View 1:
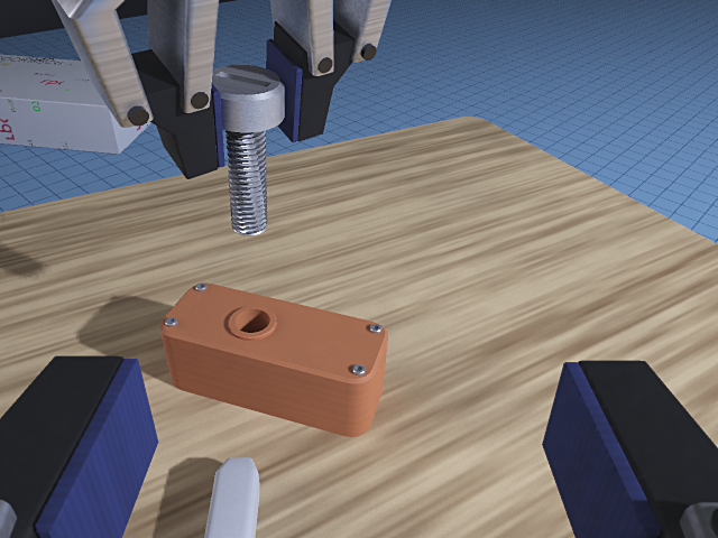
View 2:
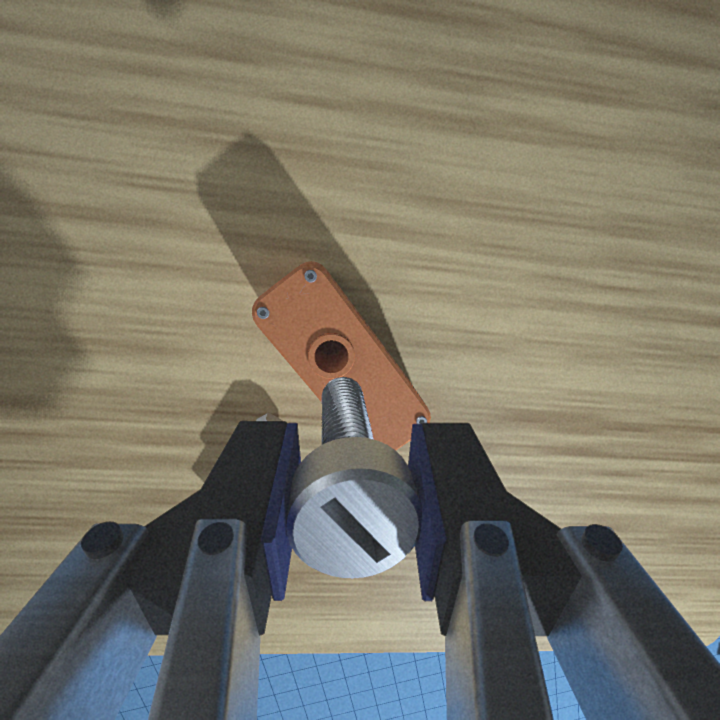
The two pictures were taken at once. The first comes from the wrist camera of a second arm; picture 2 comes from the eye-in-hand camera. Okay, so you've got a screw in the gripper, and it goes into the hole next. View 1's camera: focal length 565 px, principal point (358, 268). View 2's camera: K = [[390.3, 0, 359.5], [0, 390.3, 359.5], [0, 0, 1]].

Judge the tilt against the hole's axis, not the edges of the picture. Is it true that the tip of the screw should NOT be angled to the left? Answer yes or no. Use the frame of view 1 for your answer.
yes
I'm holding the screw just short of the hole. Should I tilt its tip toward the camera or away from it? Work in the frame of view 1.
Toward the camera.
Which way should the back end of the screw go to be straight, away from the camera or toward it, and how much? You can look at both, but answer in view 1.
Away from the camera, 5 degrees.
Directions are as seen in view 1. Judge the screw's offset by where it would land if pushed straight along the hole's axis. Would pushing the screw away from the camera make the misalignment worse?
Yes
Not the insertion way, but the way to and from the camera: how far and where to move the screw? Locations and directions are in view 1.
1 mm closer to the camera
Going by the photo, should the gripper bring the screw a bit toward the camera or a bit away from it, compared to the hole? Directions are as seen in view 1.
A bit toward the camera, 1 mm.
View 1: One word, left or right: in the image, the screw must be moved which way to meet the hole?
left
